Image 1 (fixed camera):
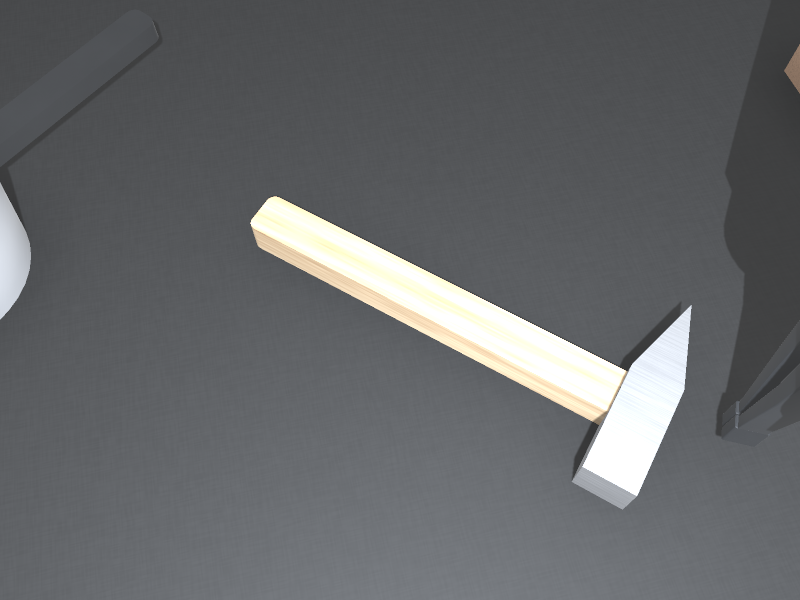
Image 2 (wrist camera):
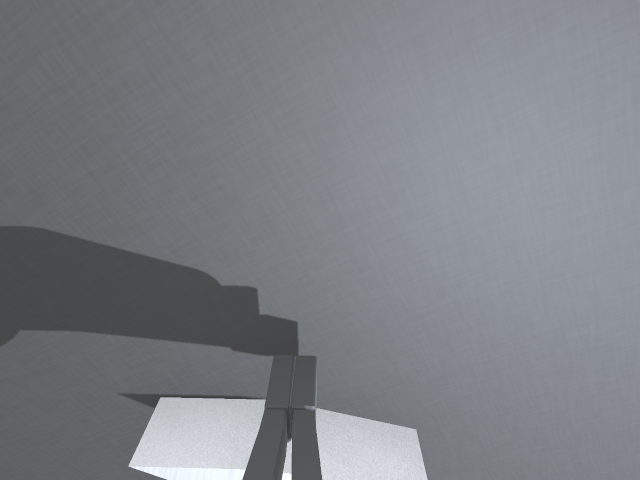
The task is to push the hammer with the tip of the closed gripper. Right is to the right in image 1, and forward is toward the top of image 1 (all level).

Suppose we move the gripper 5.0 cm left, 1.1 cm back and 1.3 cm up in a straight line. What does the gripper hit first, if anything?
The hammer
